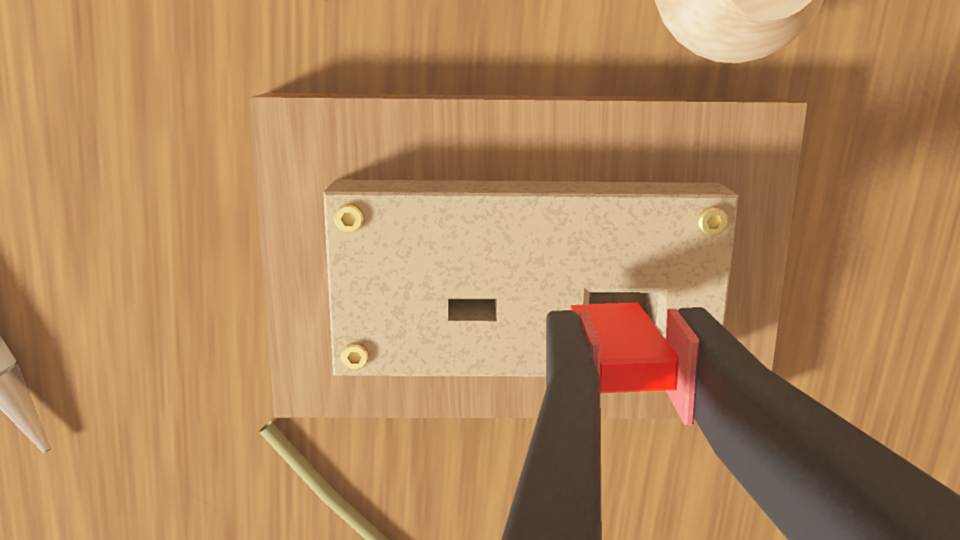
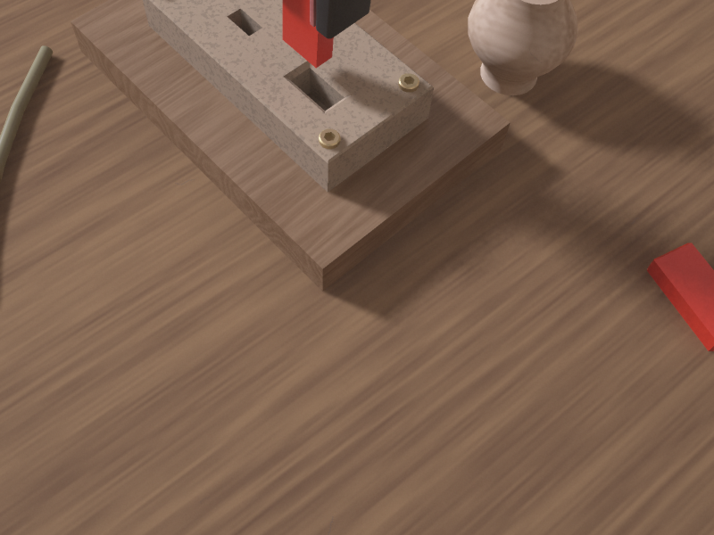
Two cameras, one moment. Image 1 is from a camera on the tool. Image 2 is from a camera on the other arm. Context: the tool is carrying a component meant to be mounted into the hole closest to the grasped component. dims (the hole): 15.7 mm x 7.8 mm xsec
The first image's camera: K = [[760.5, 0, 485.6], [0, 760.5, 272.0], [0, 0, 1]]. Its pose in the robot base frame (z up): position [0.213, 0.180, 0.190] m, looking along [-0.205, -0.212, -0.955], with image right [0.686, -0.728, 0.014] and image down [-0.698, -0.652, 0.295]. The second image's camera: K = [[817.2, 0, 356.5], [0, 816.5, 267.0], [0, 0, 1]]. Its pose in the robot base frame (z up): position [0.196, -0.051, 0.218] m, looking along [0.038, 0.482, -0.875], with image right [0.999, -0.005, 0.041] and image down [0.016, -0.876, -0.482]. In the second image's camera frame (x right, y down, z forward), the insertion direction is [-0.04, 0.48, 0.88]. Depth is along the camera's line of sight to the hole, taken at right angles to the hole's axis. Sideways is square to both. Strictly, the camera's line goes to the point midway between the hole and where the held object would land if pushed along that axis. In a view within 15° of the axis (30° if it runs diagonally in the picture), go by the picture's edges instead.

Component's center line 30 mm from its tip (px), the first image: [636, 373]
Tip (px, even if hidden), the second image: [307, 50]
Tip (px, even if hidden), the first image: [603, 316]
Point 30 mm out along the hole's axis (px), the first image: [654, 365]

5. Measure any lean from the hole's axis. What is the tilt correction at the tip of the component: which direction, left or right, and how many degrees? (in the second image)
Right, 2°

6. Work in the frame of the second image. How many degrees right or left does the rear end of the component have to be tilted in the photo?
2° left.
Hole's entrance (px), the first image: [624, 310]
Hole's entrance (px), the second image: [317, 85]
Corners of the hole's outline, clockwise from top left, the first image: [590, 294], [660, 294], [657, 326], [588, 326]

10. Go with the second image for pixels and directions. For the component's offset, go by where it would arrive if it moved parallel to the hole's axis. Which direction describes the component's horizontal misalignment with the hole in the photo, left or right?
Left

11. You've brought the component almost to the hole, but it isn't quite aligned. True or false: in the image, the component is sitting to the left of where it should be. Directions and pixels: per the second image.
True

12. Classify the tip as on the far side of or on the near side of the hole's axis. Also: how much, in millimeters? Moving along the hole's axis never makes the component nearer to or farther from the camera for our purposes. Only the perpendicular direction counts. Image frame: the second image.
Far side, 6 mm

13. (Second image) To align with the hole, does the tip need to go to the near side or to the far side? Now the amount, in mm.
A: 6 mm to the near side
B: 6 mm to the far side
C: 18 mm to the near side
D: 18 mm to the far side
A
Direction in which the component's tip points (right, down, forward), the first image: [-0.05, -0.28, 0.96]
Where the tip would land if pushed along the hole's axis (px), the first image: [596, 303]
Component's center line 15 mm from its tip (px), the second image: [308, 12]
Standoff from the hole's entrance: 9 mm
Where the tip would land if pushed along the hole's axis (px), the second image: [307, 70]

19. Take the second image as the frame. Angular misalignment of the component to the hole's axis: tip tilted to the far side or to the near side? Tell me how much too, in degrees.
Far side, 1 degree
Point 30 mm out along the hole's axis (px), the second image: [317, 9]

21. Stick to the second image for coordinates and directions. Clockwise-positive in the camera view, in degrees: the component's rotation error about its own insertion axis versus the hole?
-2°
